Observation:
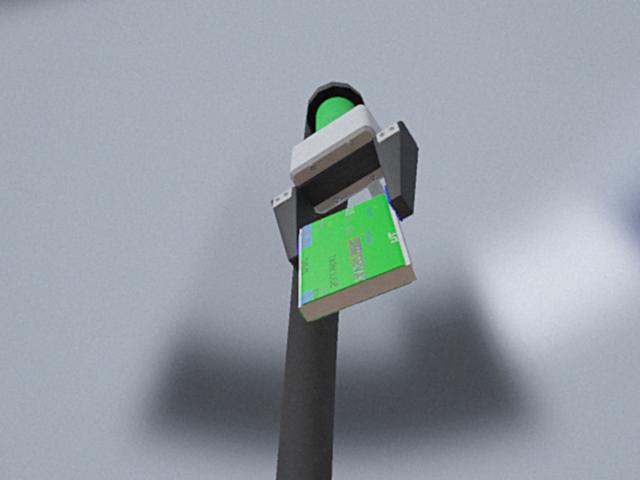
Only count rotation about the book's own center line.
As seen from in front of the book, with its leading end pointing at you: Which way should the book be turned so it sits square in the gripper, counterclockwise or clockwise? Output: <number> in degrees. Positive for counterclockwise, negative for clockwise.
9
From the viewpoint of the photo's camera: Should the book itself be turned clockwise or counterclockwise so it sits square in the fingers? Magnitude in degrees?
9° counterclockwise
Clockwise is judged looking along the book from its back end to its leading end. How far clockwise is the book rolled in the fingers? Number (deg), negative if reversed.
-9
